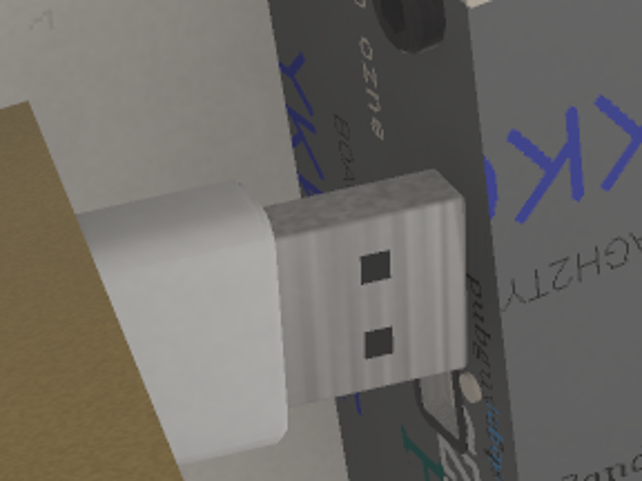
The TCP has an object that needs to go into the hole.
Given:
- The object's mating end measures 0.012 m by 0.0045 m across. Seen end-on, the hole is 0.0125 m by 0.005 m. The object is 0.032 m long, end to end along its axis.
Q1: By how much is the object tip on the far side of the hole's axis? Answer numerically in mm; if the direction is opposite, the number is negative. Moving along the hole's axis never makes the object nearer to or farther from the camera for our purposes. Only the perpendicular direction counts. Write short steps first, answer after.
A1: Tip at [453, 268], hole at [431, 350]
Gap along the axis ≈ 0.9 mm
Pushed straight in, it lands at [466, 263]
Its miss has a component of 65.2 px to the near side
Scale that way ≈ 5.94 px/mm
Offset = 65.2 / 5.94 = 11.0 mm
Final answer: -11.0
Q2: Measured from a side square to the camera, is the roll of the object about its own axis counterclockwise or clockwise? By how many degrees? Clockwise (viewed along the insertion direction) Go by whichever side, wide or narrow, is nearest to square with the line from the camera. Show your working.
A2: Across its tip, its midline runs from [451, 180] to [454, 351]
Square to the camera, that would run from [431, 173] to [474, 363]
So it's rolled about 31° clockwise
Final answer: 31 deg clockwise
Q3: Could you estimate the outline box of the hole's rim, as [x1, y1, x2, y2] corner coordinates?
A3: [402, 256, 460, 442]
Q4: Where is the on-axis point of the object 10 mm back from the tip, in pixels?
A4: [295, 304]
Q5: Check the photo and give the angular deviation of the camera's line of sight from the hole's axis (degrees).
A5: 69
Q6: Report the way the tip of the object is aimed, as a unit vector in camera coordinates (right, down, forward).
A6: [0.97, -0.22, 0.05]
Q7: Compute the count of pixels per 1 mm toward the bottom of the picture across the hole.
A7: 15.0
